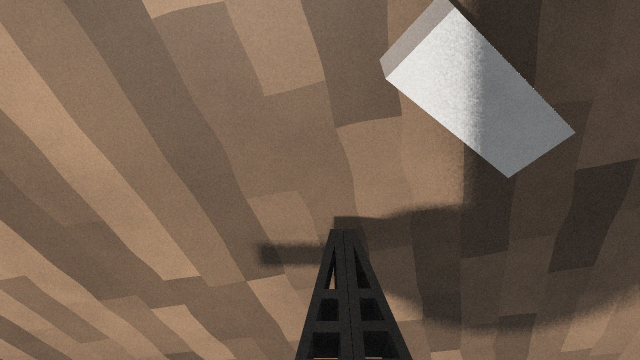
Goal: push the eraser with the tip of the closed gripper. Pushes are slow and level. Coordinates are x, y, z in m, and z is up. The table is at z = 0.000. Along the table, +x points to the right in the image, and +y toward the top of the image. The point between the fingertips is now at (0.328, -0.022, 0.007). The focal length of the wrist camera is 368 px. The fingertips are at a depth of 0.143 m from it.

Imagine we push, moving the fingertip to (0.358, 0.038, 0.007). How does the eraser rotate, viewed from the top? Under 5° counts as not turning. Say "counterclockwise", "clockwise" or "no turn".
clockwise

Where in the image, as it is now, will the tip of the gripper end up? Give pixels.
(458, 100)

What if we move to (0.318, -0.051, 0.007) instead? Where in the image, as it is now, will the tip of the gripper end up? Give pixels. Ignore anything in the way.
(316, 282)

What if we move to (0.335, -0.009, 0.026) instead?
(367, 259)
